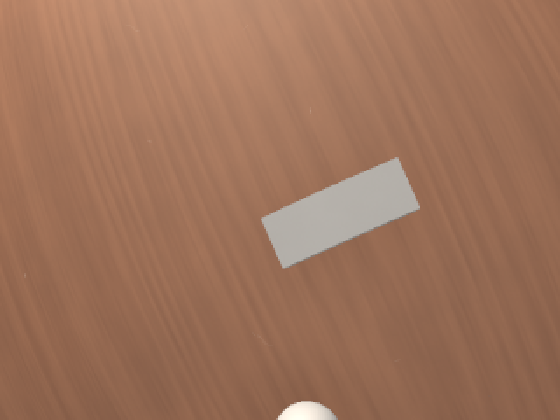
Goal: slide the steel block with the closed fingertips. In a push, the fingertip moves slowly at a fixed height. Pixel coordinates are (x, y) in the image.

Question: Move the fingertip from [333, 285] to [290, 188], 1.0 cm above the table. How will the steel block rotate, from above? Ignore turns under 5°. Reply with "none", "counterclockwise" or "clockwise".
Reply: clockwise
